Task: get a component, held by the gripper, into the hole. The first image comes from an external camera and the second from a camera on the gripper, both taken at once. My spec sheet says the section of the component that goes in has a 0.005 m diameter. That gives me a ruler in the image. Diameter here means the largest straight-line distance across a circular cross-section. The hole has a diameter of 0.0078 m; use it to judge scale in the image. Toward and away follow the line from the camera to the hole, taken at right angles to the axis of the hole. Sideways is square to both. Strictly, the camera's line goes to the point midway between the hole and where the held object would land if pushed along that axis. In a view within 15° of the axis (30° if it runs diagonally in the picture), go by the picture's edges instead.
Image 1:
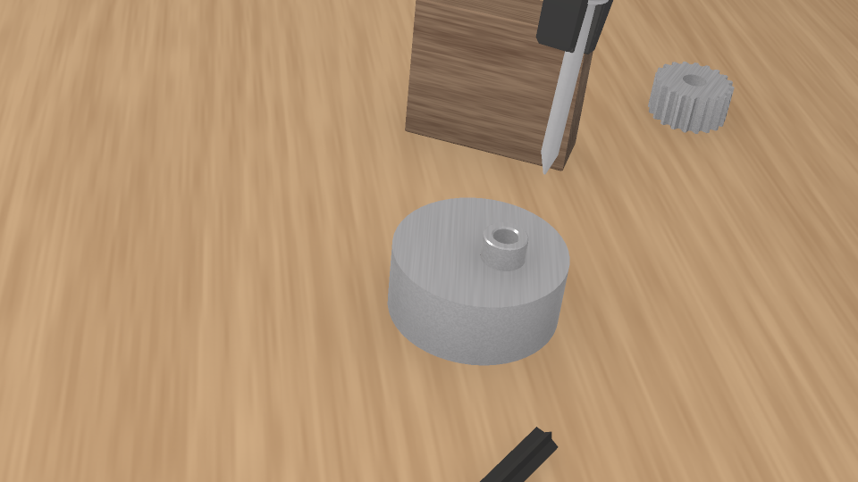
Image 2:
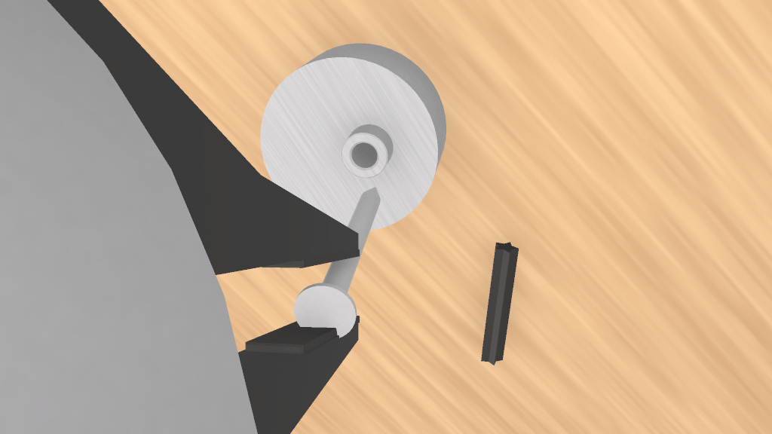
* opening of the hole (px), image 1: (506, 235)
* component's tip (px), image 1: (544, 173)
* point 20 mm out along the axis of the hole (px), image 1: (514, 182)
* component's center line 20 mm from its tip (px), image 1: (558, 116)
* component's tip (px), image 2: (374, 188)
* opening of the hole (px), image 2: (364, 156)
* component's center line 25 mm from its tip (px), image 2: (358, 230)
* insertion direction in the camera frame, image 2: [0.19, -0.41, 0.89]
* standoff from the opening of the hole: 26.6 mm
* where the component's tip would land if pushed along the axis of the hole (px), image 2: (393, 154)
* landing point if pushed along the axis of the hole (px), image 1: (531, 245)
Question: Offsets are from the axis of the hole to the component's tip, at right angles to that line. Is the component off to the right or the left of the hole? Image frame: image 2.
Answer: It's off to the right.
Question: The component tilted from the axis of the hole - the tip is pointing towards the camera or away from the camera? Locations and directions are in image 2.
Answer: away
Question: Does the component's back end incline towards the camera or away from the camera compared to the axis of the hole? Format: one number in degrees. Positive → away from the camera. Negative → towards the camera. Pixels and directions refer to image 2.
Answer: -2
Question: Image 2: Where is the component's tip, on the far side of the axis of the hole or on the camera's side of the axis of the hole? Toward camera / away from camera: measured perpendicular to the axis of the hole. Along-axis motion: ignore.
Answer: camera's side
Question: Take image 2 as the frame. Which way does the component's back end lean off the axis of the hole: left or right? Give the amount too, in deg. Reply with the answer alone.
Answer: 3° right
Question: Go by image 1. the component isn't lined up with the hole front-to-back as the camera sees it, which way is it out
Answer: forward, toward the camera
